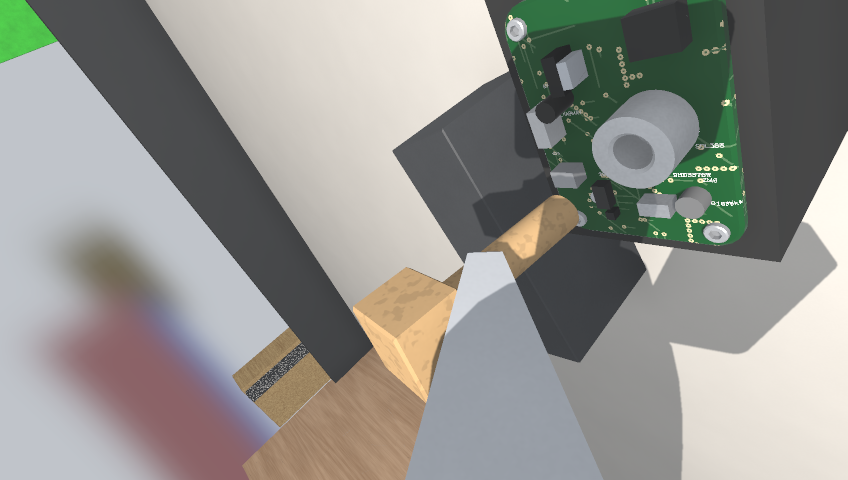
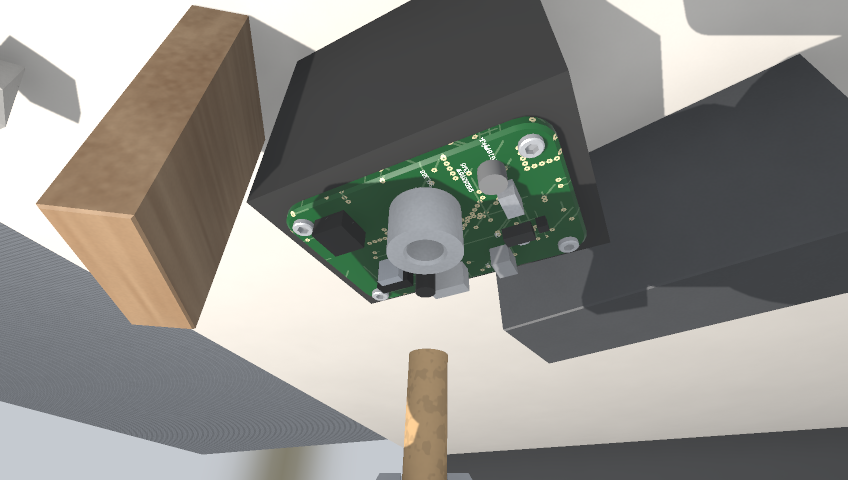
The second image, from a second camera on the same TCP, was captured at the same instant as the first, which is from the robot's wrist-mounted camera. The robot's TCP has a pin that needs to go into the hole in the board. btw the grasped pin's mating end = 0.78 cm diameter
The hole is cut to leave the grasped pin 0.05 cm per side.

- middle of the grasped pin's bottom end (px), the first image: (562, 211)
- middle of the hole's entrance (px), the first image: (630, 154)
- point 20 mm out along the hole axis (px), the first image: (583, 205)
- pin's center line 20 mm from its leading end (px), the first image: (495, 267)
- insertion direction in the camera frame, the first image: [0.68, -0.60, 0.42]
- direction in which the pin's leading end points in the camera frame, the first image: [0.75, -0.53, 0.40]
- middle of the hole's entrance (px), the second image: (425, 253)
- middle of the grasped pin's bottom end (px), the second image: (428, 354)
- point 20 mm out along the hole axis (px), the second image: (425, 333)
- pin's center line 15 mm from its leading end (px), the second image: (425, 436)
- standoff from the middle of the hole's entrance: 23 mm
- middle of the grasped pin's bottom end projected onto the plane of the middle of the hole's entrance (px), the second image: (427, 259)
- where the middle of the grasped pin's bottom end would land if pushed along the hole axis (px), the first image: (617, 152)
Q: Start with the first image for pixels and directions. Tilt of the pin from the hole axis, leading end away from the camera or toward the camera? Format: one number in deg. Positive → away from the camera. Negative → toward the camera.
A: 0.3
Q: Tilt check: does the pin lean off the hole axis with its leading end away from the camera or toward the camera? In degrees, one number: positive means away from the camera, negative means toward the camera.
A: 0.3
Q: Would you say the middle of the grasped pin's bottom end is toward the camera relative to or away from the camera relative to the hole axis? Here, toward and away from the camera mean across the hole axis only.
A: away
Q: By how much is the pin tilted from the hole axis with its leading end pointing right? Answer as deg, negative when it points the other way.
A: 5.5
